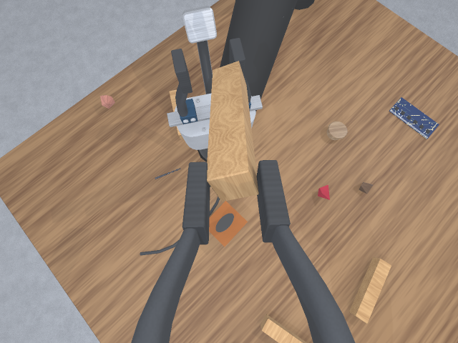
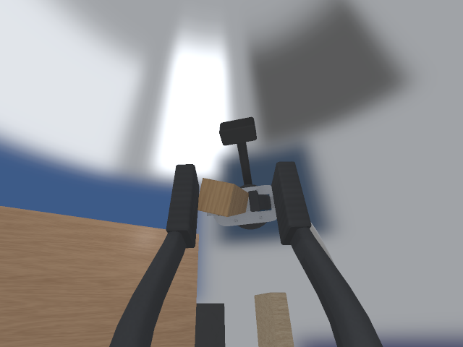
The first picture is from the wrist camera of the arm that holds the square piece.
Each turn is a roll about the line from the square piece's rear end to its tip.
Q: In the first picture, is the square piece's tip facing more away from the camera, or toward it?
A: Away

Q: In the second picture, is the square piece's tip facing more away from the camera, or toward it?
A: Toward

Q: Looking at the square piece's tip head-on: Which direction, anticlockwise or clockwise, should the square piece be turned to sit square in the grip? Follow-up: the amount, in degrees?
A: 19° anticlockwise

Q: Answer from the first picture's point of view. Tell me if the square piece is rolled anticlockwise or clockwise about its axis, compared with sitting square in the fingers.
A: Anticlockwise

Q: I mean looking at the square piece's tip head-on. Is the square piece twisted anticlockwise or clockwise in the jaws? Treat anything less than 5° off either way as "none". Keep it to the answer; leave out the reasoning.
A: Clockwise

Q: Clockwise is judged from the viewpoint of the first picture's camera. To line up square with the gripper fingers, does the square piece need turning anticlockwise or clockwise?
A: Clockwise
